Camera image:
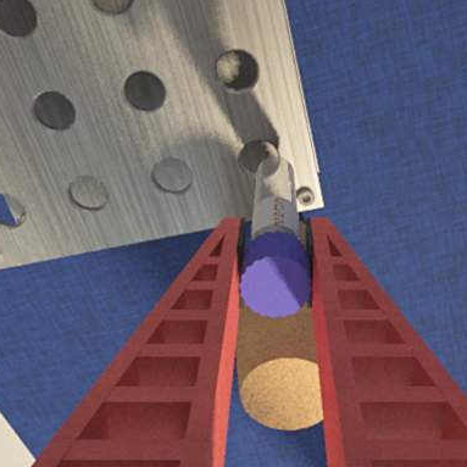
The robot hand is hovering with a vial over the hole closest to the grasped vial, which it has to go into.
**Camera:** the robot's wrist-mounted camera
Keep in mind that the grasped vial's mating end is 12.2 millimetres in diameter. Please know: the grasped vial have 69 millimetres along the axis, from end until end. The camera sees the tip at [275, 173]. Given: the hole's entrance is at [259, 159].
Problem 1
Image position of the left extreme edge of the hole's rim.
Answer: [239, 159]
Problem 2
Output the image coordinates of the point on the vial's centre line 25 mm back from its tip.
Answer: [275, 204]
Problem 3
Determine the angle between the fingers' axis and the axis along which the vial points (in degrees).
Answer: 0°
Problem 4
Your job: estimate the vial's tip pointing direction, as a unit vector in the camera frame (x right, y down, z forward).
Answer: [0.00, -0.39, 0.92]
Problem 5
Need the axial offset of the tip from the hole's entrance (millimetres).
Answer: 8.1 mm
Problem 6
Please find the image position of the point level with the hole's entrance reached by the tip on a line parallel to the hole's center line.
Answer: [275, 163]
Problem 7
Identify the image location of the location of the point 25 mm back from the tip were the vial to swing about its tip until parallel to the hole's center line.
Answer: [275, 209]
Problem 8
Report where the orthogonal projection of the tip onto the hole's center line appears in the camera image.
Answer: [258, 169]
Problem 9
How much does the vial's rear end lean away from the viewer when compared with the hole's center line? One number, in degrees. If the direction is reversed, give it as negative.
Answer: -4
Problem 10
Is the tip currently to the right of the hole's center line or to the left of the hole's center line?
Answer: Right
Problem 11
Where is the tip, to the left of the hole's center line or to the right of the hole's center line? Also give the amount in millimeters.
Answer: Right, 5.6 mm
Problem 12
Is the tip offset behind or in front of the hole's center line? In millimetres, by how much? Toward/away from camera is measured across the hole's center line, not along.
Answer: Behind, 1.1 mm
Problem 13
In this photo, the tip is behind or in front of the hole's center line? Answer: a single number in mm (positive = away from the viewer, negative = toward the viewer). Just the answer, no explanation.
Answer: 1.1
